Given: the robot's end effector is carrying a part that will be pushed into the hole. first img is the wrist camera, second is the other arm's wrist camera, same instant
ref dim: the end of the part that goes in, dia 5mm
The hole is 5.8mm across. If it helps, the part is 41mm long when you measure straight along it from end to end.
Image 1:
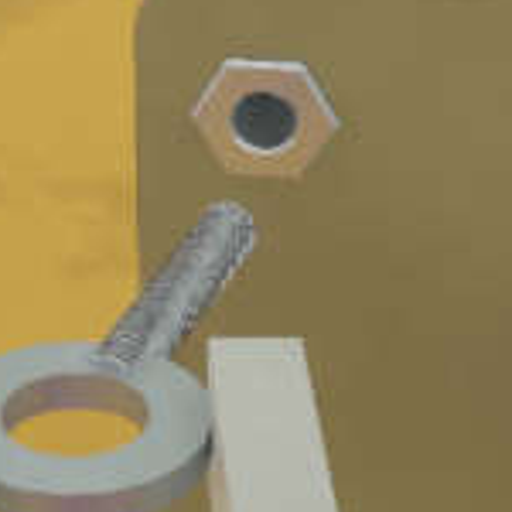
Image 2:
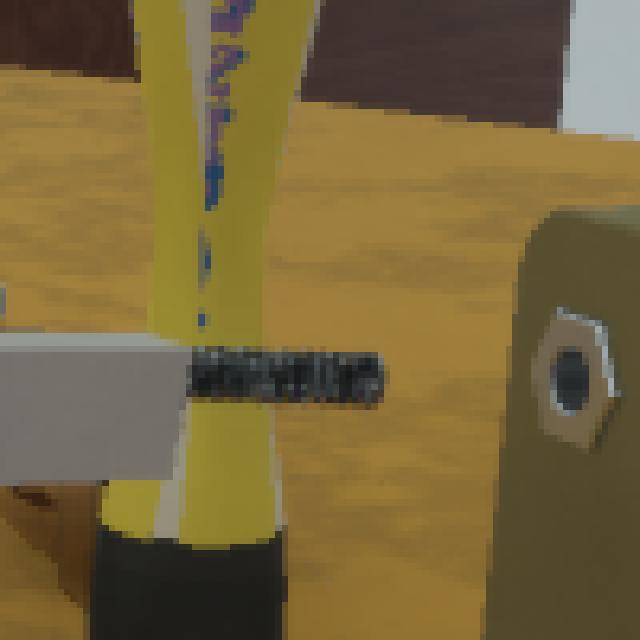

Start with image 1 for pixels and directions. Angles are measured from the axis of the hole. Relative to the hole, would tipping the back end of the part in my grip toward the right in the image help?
Yes

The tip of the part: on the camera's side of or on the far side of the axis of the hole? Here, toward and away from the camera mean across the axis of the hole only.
camera's side

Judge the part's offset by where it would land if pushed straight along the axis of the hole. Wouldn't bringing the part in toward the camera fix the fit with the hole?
No
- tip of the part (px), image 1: [229, 228]
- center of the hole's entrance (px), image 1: [263, 122]
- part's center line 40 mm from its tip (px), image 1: [24, 499]
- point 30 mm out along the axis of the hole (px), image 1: [214, 307]
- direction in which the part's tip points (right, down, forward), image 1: [0.41, -0.43, 0.81]
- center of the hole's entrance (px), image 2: [569, 380]
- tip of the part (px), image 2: [376, 380]
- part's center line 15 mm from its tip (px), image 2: [212, 374]
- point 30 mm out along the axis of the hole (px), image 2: [279, 400]
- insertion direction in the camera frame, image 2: [0.91, -0.12, 0.40]
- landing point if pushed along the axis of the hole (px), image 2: [568, 367]
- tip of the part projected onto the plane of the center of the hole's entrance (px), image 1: [261, 111]
